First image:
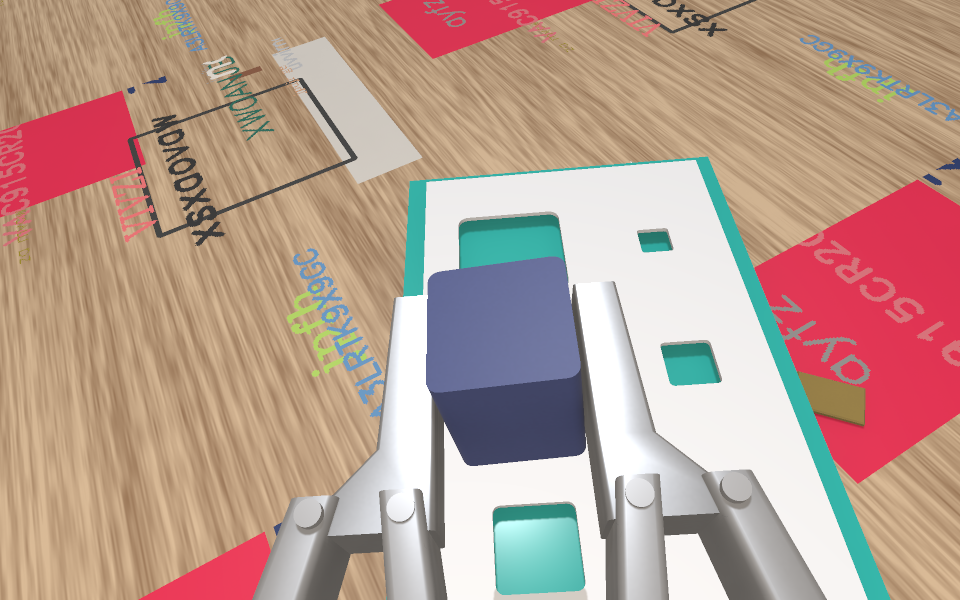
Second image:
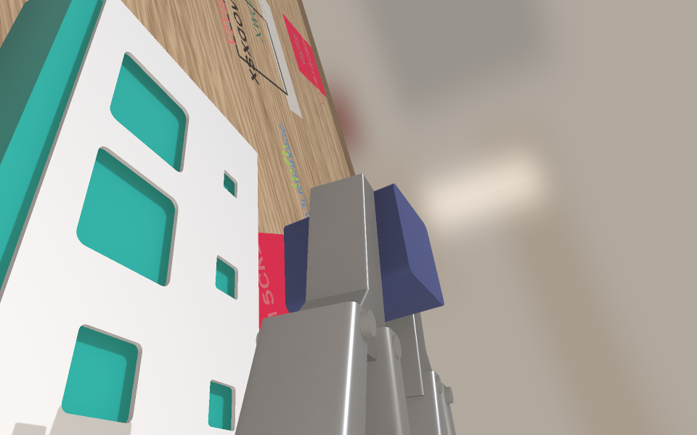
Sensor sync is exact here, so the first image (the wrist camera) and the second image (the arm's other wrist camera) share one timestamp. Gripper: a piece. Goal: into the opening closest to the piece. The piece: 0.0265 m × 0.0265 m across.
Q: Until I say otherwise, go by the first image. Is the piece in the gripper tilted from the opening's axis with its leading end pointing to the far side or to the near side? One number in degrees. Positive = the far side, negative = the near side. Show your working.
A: If it were straight, the piece would be seen about 28° from end-on
It's seen about 27° from end-on
Its rear end leans 28 - 27 = 1° to the near side, so its leading end points to the far side
=> 1
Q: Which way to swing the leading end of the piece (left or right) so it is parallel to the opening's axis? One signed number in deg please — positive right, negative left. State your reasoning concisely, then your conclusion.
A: Leading end at (519, 404)
30 mm back along its center line: (501, 331)
If it were straight, that would be at (515, 326)
The difference has a component of 14.3 px left
At about 5.41 px/mm, that's 14.3 / 5.41 = 2.6 mm
Its rear end leans asin(2.6 / 30) = 5° that way, so its leading end points right
=> -5
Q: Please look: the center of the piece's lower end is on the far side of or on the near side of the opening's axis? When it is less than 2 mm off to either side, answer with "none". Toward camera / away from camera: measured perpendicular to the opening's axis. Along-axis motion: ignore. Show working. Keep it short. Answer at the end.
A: The first image: leading end at (519, 404), opening at (537, 546)
The second image: leading end at (310, 281), opening at (106, 374)
Let g be the gap along the axis, d the offset away from the first image's camera, and s the offset to the right in the first image
s ≈ -3.2 mm
In the first image it looks 29.4 mm out along the axis: 0.28 g + 0.96 d + 0.03 s = 29.4
In the second image it looks 53.7 mm out along the axis: 0.7 g + 0.34 d + 0.63 s = 53.7
Solving: g = 75.3 mm, d = 8.7 mm
=> Far side
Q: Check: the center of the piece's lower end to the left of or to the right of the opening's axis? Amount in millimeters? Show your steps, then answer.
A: Leading end at (519, 404), opening at (537, 546)
Gap along the axis ≈ 76.1 mm
Pushed straight in, it lands at (525, 518)
Its miss has a component of 10.3 px left
Scale that way ≈ 3.17 px/mm
Offset = 10.3 / 3.17 = 3.2 mm
=> 3.2 mm left
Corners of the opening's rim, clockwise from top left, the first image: (492, 506), (574, 501), (586, 590), (496, 595)
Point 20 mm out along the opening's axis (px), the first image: (536, 525)
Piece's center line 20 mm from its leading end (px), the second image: (373, 260)
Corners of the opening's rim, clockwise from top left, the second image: (80, 322), (143, 344), (131, 424), (59, 412)
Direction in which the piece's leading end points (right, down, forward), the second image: [-0.88, 0.33, 0.33]
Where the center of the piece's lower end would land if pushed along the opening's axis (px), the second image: (104, 345)
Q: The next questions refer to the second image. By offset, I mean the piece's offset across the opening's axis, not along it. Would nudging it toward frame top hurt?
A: Yes
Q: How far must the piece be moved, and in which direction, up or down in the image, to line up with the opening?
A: 9.0 mm down
